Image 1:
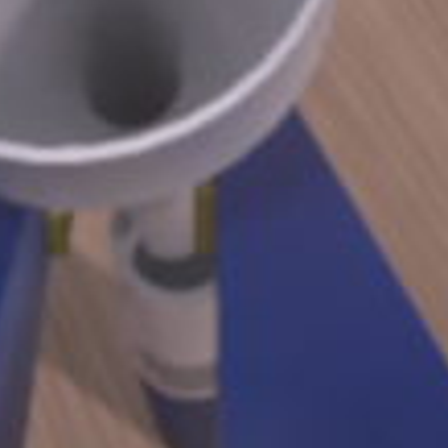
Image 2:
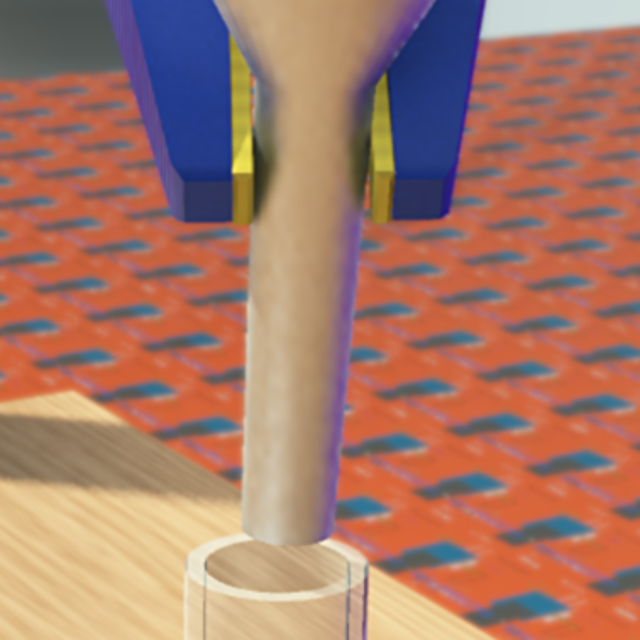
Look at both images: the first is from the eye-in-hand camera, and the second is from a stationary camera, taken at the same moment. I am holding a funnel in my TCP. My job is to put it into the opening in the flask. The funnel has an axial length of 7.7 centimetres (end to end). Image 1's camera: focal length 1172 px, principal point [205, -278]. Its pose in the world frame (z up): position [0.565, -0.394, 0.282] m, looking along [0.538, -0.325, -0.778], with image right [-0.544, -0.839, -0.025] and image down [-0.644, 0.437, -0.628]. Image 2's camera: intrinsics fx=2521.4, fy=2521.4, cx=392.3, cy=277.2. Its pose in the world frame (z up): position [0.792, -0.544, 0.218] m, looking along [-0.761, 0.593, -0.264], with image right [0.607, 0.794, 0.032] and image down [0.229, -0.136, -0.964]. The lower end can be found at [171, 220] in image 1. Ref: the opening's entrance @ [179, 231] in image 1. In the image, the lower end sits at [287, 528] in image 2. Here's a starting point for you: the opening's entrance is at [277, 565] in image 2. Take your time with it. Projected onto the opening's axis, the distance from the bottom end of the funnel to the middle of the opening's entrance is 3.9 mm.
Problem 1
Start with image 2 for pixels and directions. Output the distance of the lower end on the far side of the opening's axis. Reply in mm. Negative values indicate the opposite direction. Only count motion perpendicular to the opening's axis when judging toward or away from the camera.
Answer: 0
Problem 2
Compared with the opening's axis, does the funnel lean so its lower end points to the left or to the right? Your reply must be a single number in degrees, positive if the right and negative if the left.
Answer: -2
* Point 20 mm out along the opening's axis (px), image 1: [172, 179]
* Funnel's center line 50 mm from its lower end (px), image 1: [124, 51]
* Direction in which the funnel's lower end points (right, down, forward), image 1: [0.06, 0.63, 0.77]
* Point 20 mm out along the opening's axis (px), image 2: [281, 368]
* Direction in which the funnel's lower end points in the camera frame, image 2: [-0.07, 0.96, 0.26]
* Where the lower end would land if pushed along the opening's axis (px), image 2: [286, 565]
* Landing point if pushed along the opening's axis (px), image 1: [173, 229]
